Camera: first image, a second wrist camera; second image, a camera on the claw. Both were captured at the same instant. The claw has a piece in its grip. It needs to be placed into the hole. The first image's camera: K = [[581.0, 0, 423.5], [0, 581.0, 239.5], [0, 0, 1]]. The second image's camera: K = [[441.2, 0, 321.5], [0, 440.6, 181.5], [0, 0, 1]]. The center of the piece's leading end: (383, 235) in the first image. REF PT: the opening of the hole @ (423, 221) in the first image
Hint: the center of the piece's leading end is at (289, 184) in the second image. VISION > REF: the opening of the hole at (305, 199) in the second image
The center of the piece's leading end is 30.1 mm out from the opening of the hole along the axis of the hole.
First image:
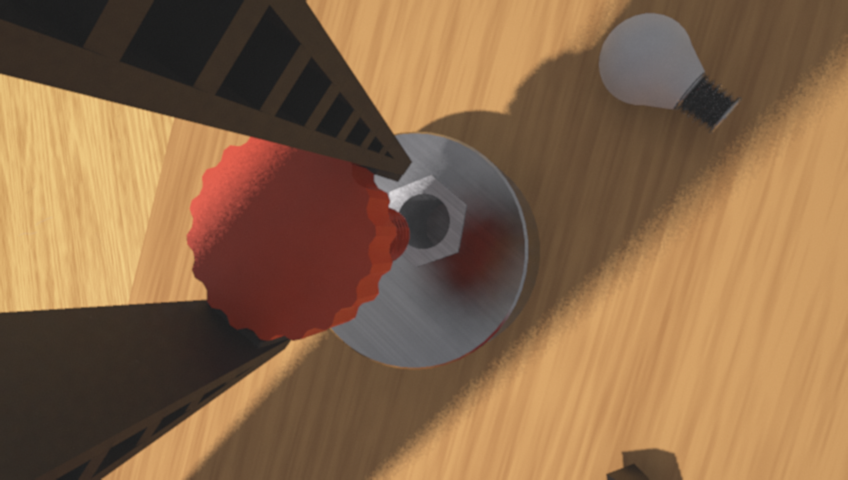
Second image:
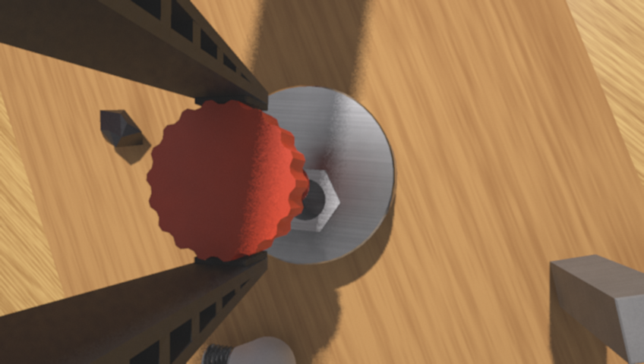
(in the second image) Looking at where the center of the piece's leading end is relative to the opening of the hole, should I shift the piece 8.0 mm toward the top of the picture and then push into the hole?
No. That move goes the wrong way. Tilt the piece's rear end 2.3° right, pivoting on its tip. Shift the piece 8.0 mm toward the bottom of the picture. Then guide it straight in.
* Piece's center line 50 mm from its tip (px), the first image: (314, 235)
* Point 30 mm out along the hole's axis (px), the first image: (396, 215)
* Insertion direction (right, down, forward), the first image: [0.30, 0.03, 0.95]
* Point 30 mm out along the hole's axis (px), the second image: (289, 202)
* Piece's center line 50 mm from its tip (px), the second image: (243, 181)
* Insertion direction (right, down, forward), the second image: [0.20, 0.00, 0.98]
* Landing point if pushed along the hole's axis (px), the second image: (304, 184)
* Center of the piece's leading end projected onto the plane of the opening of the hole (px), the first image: (411, 238)
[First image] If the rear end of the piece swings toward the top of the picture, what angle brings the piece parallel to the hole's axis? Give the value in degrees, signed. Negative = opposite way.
2.3
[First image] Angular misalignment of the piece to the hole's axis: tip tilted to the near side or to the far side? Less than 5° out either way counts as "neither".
neither
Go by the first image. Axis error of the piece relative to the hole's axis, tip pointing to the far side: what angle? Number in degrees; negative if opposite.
1.4
